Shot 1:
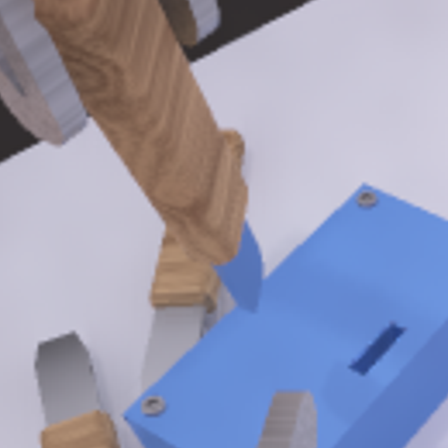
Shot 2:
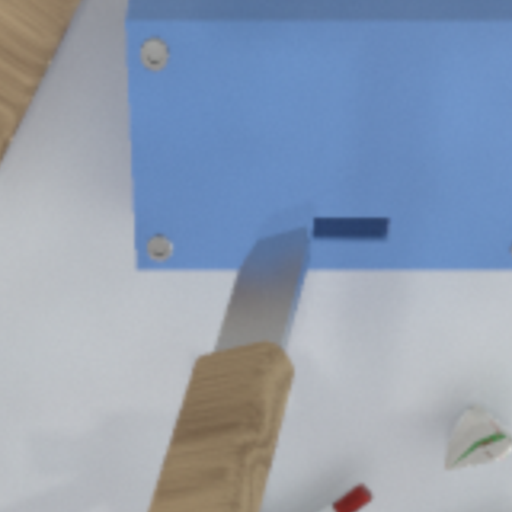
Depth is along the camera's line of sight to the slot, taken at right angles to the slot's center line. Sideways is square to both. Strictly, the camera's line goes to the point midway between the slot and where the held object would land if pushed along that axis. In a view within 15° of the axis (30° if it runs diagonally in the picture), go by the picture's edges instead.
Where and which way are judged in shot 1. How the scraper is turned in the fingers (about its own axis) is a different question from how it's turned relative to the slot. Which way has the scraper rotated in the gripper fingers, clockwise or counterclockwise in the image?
Counterclockwise
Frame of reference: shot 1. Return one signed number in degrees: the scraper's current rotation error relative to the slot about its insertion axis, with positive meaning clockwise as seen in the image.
-27
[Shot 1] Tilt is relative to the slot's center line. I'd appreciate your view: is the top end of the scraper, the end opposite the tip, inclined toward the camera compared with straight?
Yes
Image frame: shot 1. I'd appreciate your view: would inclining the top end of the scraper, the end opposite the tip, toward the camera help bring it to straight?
No
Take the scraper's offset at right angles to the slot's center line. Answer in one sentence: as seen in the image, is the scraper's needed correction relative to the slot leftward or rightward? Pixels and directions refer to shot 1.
Its needed correction is rightward.
